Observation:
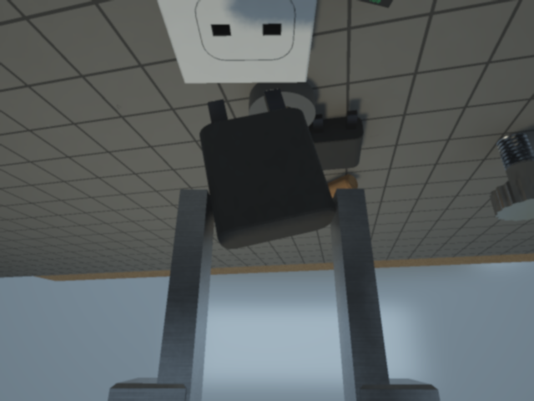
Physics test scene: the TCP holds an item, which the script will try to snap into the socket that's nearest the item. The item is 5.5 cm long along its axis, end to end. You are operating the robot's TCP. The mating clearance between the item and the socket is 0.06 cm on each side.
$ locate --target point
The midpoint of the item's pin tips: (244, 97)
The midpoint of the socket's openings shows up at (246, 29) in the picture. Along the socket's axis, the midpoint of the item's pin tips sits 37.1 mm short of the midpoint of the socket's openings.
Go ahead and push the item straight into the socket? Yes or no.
No. Swing the item's back end 13 degrees left, pivoting on its tip. Then push it straight in.

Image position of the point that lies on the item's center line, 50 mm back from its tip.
(274, 215)

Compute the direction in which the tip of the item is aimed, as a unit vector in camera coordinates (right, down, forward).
[-0.22, -0.89, 0.39]

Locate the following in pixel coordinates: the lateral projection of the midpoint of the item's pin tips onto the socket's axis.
(243, 97)

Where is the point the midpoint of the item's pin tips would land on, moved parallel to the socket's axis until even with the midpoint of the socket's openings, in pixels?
(246, 30)

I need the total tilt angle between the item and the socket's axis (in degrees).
13 degrees
